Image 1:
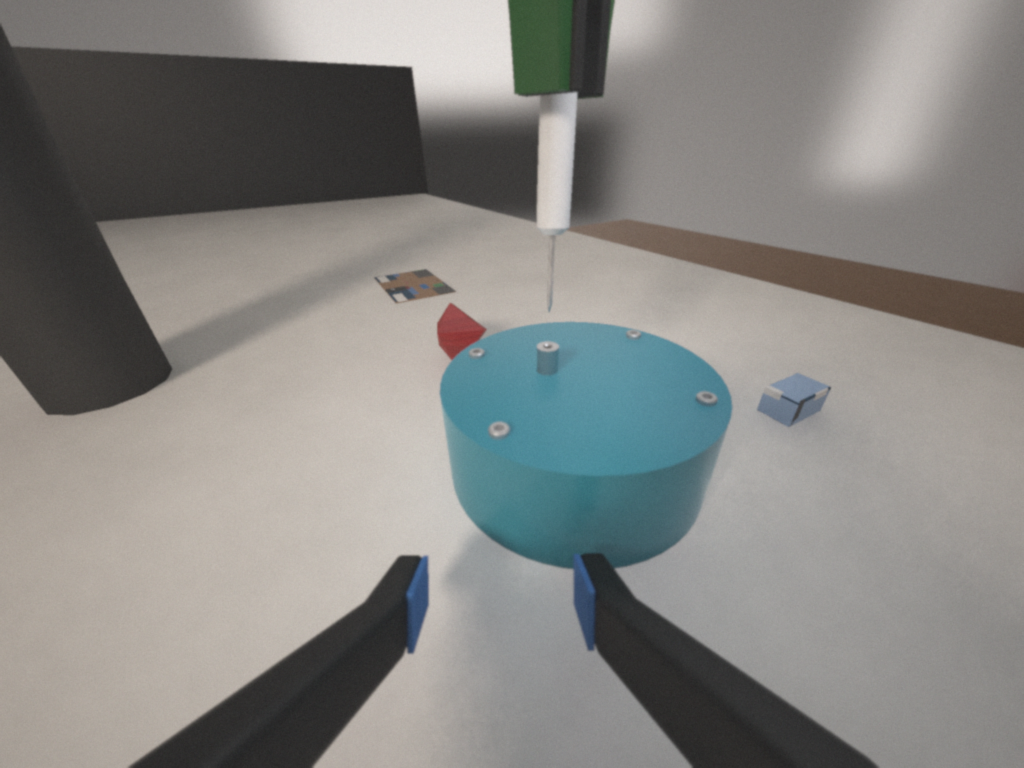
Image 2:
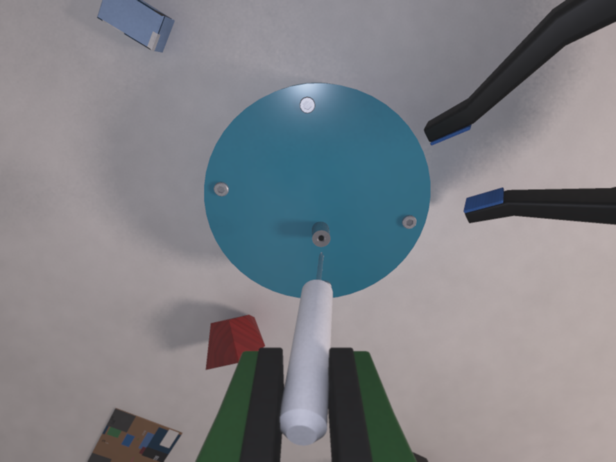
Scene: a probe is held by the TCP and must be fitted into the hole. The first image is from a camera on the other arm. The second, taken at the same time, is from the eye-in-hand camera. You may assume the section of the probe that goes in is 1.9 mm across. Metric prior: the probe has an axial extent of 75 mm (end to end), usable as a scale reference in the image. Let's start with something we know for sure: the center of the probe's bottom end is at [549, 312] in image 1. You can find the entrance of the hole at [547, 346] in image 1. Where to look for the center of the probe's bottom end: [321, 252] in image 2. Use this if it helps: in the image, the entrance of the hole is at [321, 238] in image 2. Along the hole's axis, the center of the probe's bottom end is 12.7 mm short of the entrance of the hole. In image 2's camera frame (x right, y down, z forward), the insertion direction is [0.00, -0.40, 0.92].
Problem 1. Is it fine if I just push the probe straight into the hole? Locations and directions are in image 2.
Not yet. Swing the probe's back end 5.5° right, pivoting on its tip. Then guide it straight in.
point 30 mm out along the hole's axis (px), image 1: [549, 261]
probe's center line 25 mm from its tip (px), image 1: [552, 234]
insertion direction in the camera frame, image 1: [0.03, 0.85, 0.53]
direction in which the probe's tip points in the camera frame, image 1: [0.00, 0.90, 0.44]
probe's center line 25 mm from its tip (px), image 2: [317, 288]
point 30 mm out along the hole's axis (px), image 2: [324, 275]
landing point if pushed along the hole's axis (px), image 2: [320, 238]
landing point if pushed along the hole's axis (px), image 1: [548, 345]
